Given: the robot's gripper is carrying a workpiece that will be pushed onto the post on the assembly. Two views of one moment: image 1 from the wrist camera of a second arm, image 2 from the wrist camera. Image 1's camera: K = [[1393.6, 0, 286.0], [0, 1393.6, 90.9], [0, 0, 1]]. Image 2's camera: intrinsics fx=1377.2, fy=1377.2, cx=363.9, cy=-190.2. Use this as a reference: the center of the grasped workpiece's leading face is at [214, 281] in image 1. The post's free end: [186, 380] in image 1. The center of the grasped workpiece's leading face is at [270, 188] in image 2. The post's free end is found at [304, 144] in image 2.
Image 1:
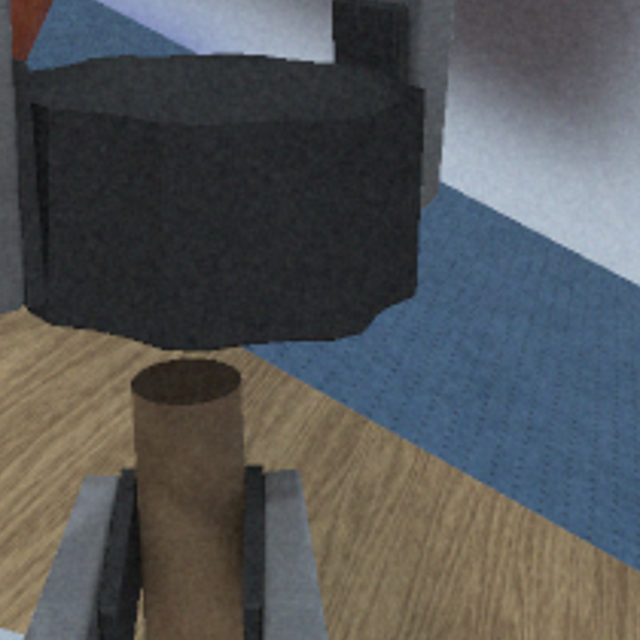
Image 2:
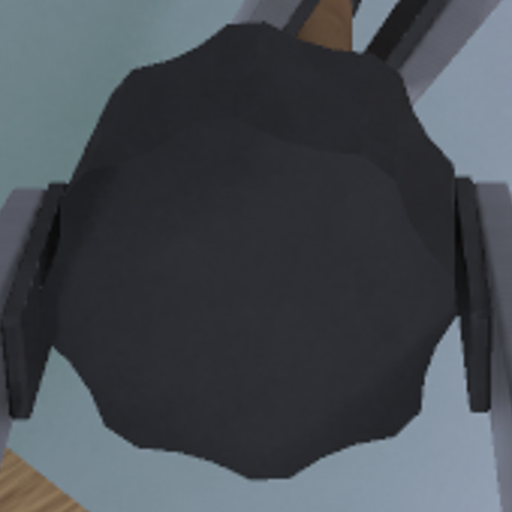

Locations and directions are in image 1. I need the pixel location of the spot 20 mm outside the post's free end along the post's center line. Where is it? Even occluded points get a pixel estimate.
[174, 108]
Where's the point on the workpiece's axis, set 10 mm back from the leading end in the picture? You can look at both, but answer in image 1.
[217, 143]
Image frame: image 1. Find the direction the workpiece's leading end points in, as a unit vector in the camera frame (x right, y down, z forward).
[-0.03, 0.98, 0.17]
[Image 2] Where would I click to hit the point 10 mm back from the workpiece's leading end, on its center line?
[252, 268]
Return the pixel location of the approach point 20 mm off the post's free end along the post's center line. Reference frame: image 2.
[296, 297]
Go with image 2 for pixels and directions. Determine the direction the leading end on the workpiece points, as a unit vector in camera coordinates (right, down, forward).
[0.06, -0.30, 0.95]
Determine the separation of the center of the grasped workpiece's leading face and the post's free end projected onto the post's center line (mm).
7.0 mm
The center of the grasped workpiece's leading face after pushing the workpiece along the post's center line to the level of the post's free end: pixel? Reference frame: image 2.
[274, 141]
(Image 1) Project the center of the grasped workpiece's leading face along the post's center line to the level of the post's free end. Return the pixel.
[218, 373]
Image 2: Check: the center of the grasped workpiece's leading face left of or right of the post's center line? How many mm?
Left, 2.5 mm
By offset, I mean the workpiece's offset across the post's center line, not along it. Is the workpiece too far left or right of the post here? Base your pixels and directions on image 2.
left
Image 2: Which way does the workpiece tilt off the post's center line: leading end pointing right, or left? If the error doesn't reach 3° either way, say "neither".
Right
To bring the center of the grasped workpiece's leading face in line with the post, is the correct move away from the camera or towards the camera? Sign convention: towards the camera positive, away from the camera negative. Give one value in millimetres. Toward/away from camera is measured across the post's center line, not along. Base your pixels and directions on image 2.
-0.1
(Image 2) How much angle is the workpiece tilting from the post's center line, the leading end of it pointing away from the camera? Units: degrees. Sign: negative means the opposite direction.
-1
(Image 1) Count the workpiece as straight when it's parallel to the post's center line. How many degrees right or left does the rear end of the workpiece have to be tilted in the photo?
3° left.
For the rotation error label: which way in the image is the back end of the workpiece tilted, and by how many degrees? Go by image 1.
Right, 3°
